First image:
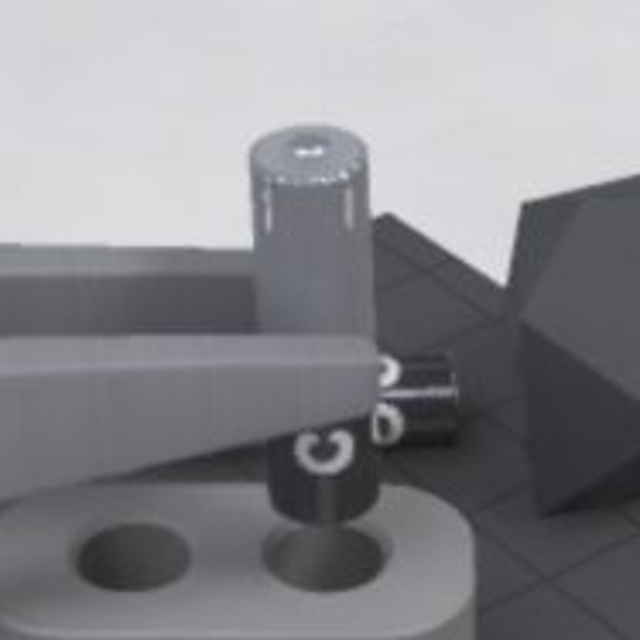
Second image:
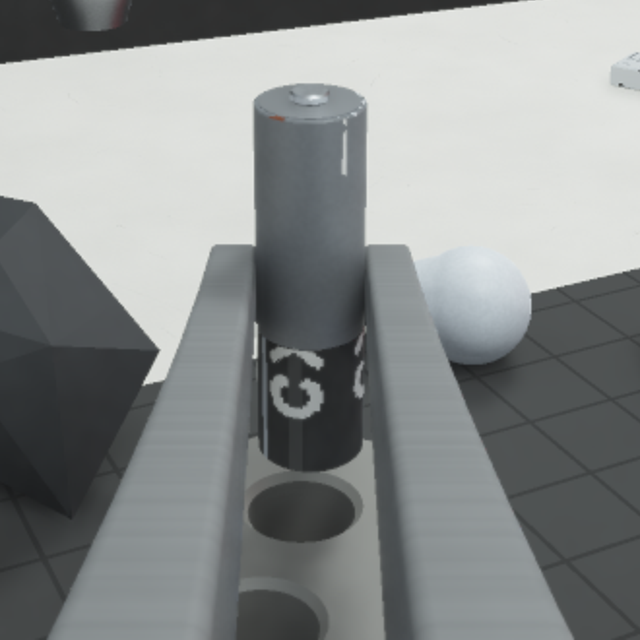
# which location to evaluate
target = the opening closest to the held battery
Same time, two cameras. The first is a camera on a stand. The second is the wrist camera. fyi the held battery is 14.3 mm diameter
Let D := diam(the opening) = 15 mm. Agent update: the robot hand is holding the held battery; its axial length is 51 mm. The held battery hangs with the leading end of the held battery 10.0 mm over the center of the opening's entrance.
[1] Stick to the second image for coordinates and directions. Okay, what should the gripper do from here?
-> Move the held battery 1 mm left. Then slide it straight in.
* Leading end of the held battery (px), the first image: [324, 494]
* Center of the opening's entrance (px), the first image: [326, 551]
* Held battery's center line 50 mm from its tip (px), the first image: [308, 151]
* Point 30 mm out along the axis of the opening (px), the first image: [322, 356]
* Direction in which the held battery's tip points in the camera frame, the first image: [0.05, 0.88, 0.48]
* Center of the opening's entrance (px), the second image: [301, 504]
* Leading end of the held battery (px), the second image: [310, 443]
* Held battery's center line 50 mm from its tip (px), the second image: [310, 100]
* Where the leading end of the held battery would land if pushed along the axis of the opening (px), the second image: [310, 506]
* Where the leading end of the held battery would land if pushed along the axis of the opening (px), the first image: [325, 557]

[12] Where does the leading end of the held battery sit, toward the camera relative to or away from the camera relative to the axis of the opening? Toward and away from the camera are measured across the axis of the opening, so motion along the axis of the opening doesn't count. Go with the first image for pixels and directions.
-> Toward

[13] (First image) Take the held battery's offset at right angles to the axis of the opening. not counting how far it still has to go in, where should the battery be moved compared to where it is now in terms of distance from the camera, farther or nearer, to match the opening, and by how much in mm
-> farther, 1 mm
